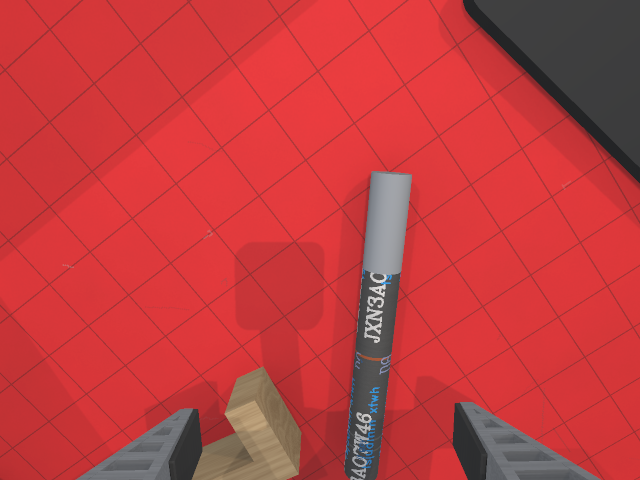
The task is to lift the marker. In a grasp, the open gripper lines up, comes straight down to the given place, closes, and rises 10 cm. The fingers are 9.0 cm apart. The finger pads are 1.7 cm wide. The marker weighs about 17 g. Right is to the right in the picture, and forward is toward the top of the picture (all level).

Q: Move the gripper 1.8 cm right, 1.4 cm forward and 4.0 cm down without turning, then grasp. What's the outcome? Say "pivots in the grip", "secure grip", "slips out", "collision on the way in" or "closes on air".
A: secure grip

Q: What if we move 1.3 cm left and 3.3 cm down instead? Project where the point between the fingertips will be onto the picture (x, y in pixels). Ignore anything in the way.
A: [296, 376]

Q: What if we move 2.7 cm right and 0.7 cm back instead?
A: [400, 444]
